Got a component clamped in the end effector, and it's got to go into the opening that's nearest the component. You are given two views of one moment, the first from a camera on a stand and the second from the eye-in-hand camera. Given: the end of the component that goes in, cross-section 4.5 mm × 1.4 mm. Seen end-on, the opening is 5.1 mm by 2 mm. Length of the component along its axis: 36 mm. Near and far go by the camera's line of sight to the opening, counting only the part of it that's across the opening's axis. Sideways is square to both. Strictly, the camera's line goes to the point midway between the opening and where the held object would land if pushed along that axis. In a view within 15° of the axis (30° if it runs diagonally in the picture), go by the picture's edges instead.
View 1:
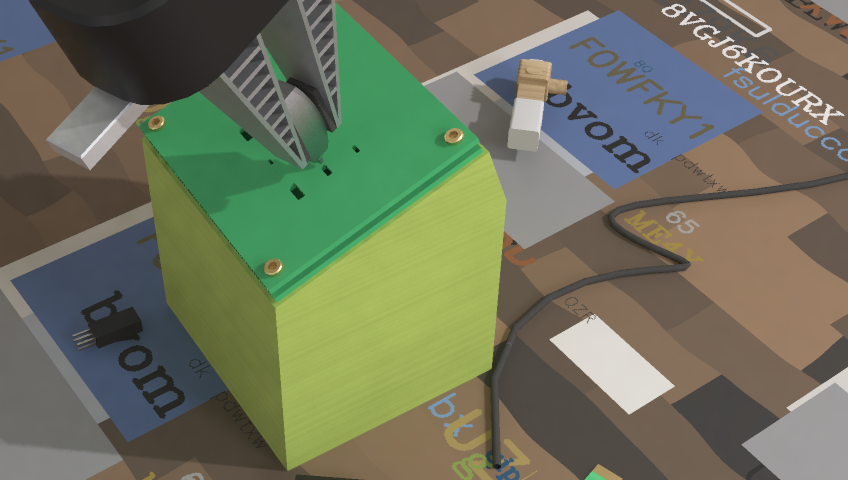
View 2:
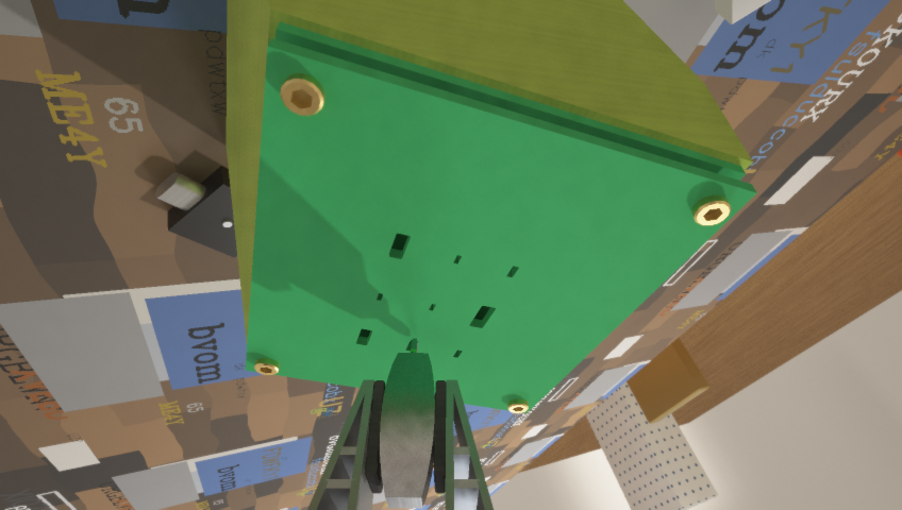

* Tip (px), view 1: (318, 161)
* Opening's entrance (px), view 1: (326, 170)
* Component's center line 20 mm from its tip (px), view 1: (298, 123)
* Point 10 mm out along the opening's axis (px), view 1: (316, 151)
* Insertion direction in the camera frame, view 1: [0.25, 0.56, 0.79]
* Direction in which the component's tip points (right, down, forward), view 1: [0.26, 0.55, 0.79]
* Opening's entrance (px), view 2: (411, 345)
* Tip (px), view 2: (415, 341)
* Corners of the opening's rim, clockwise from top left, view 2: (410, 339), (418, 341), (413, 351), (405, 350)
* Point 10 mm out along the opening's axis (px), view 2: (409, 382)
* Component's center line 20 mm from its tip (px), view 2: (409, 421)
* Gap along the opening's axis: 1 mm
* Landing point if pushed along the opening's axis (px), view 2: (415, 337)
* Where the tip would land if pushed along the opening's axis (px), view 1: (319, 163)
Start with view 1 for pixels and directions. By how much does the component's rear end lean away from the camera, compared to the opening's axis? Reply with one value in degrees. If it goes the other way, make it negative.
0
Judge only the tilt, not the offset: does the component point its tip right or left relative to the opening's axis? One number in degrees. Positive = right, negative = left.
0
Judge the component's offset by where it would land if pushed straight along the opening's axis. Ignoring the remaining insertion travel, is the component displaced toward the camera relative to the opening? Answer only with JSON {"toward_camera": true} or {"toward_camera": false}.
{"toward_camera": false}
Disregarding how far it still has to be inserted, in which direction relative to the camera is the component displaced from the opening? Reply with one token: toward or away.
away
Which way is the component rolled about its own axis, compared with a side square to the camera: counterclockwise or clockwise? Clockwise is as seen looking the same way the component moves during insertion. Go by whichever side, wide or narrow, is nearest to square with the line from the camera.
Counterclockwise
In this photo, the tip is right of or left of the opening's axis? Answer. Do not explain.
Left
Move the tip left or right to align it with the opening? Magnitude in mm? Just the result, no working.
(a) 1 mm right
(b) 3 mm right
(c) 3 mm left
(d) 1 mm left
a
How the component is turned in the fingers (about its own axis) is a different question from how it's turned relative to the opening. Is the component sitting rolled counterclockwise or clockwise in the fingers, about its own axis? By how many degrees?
0 degrees
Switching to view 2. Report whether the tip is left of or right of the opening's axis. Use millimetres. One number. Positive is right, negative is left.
1
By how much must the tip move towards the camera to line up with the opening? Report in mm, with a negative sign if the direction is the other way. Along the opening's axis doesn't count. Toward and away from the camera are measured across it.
-4
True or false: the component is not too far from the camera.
True
